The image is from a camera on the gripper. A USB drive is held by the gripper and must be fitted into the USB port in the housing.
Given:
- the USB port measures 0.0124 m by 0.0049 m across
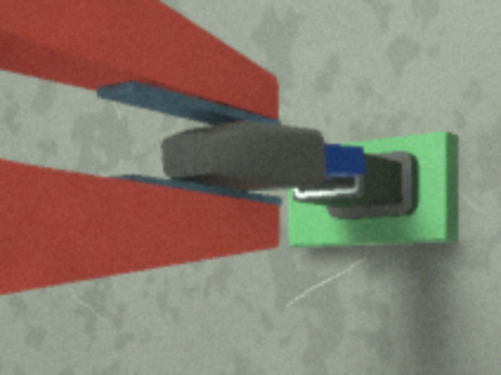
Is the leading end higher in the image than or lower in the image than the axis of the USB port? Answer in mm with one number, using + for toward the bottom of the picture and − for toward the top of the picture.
-2.6
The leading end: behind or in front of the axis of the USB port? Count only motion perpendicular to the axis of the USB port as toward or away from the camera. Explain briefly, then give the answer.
Leading end at (335, 163), USB port at (325, 177)
Gap along the axis ≈ 5.1 mm
Pushed straight in, it lands at (352, 167)
Its miss has a component of 24.5 px toward the viewer
Scale that way ≈ 4.72 px/mm
Offset = 24.5 / 4.72 = 5.2 mm
Final answer: in front
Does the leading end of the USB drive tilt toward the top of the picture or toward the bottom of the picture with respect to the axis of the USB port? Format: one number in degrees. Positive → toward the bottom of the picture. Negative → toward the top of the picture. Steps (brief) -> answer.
Leading end at (335, 163)
30 mm back along its center line: (205, 156)
If it were straight, that would be at (203, 133)
The difference has a component of 21.9 px toward the bottom of the picture
At about 7.5 px/mm, that's 21.9 / 7.5 = 2.9 mm
Its back end leans asin(2.9 / 30) = 6° that way, so its leading end points toward the top of the picture
Final answer: -6
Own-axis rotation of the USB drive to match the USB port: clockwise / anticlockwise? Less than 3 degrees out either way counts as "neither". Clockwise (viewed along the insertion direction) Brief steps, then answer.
Across its leading end, its midline runs from (334, 149) to (336, 177)
Matched to the USB port, that would run from (334, 149) to (336, 177)
So it's rolled about 0°
Final answer: neither
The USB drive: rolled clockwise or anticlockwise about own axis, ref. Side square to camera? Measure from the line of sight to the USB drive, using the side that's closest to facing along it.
anticlockwise
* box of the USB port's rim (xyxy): [297, 160, 355, 193]
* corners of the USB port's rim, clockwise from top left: (297, 165), (355, 160), (355, 188), (297, 193)
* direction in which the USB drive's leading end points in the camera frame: [0.50, -0.12, 0.86]
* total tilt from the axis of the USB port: 6 degrees
